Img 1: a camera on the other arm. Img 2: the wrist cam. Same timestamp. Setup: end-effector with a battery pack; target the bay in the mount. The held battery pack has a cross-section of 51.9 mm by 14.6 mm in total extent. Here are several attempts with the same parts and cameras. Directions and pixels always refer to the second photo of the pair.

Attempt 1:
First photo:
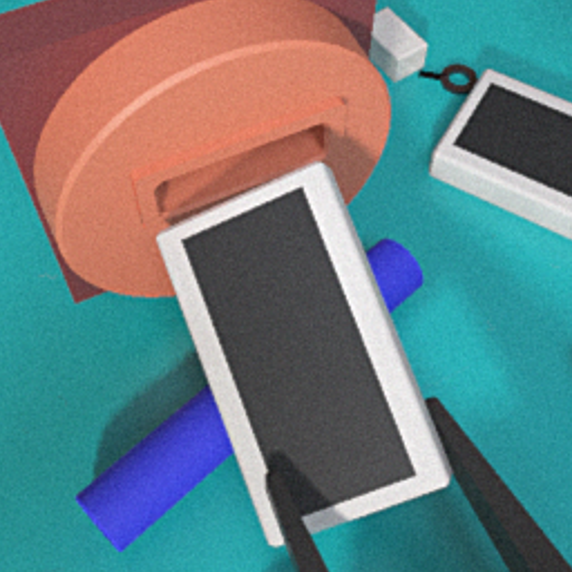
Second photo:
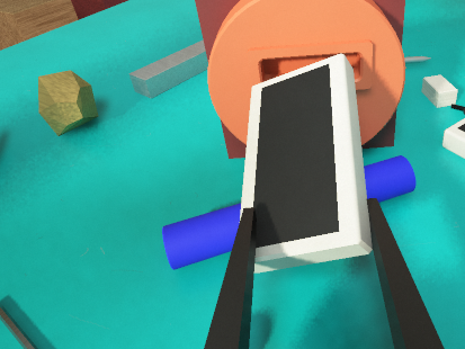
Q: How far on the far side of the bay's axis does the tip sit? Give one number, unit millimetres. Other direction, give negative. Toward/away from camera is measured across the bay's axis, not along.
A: -2
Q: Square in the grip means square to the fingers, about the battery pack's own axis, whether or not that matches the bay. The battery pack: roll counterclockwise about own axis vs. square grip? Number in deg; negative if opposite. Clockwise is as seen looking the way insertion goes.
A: 25
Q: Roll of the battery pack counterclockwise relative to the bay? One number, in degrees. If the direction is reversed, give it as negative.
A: 25
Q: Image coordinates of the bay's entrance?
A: (311, 70)

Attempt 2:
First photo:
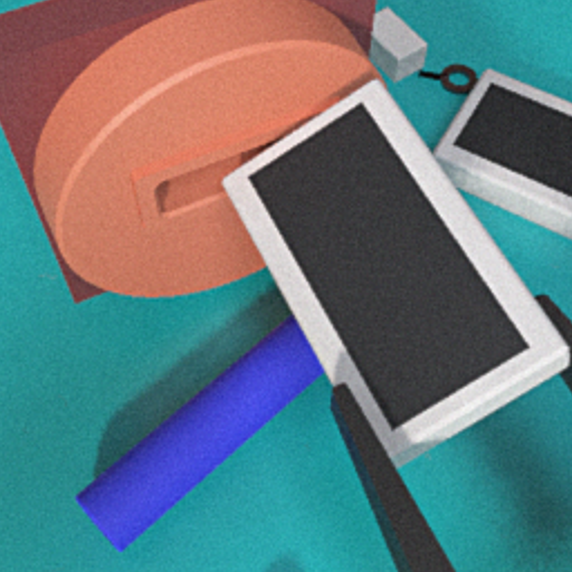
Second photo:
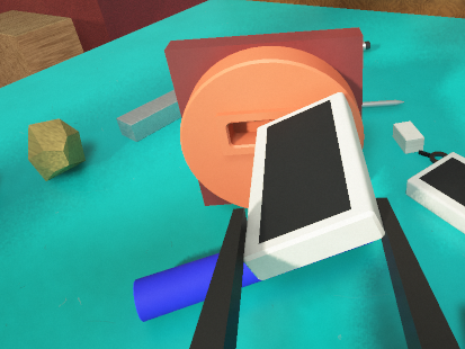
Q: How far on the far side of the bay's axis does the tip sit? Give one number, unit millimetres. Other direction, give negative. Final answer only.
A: -11
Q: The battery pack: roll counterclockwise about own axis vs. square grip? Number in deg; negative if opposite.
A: 22
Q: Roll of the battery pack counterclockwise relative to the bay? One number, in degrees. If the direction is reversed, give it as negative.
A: 22
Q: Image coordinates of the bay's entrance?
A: (275, 132)

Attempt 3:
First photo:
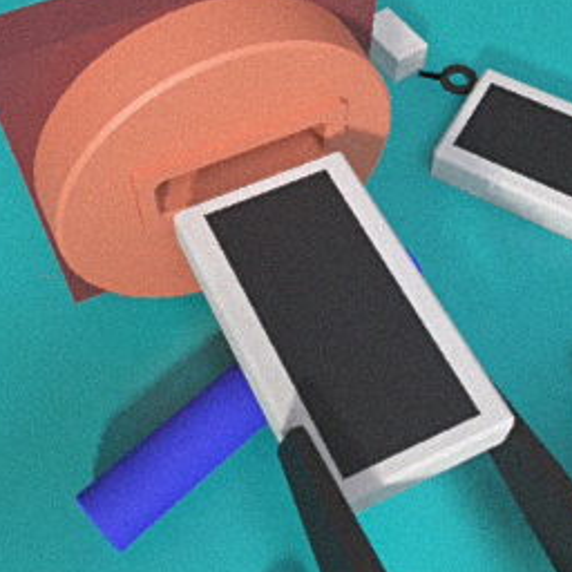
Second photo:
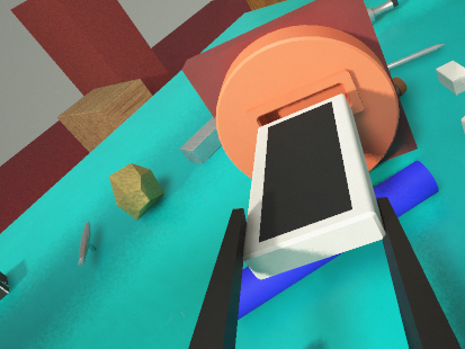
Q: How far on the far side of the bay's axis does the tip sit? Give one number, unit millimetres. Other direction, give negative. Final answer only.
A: 0
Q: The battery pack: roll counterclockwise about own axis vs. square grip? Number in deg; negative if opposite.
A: 21
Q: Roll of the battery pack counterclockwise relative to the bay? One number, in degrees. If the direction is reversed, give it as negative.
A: 0
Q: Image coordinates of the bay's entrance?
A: (304, 112)

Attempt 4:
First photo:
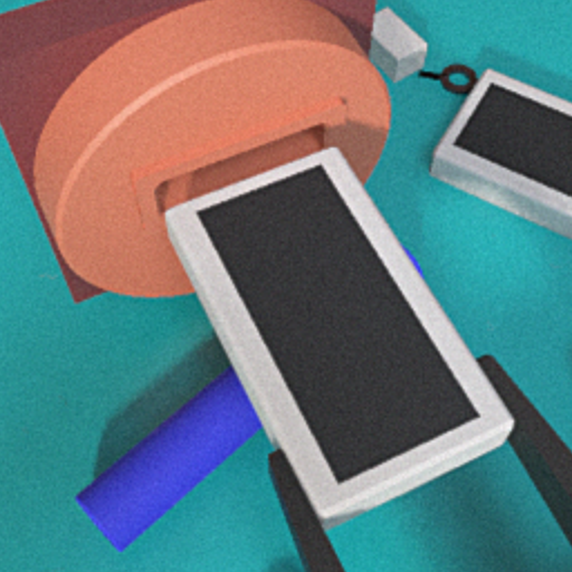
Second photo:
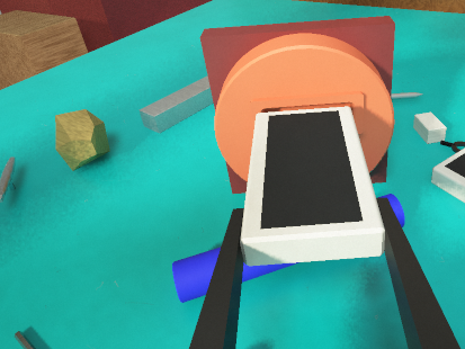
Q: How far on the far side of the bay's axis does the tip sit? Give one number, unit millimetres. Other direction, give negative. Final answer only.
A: -6
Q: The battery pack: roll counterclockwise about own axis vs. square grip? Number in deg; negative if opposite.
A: 0
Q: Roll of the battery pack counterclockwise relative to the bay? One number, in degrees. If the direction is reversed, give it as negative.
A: 0
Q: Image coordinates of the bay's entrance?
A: (308, 118)

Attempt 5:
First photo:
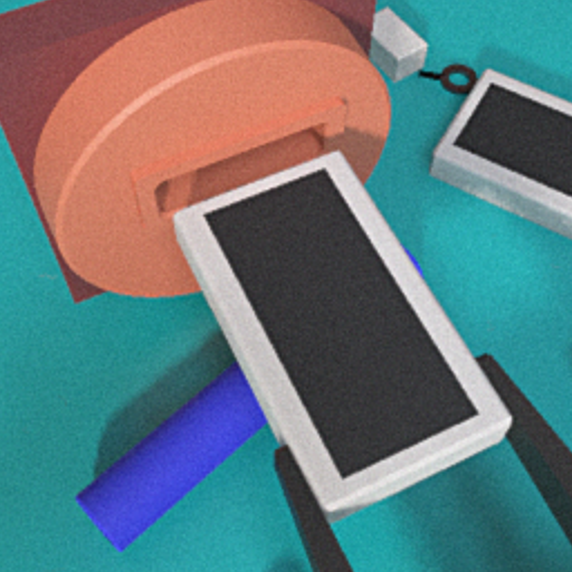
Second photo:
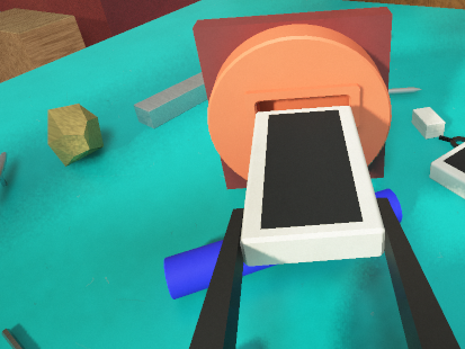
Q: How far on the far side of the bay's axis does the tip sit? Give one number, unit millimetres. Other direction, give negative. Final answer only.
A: 0
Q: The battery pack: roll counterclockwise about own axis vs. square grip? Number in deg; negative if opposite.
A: 0
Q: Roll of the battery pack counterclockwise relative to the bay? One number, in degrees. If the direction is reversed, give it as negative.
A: 0
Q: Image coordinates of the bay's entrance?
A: (303, 111)
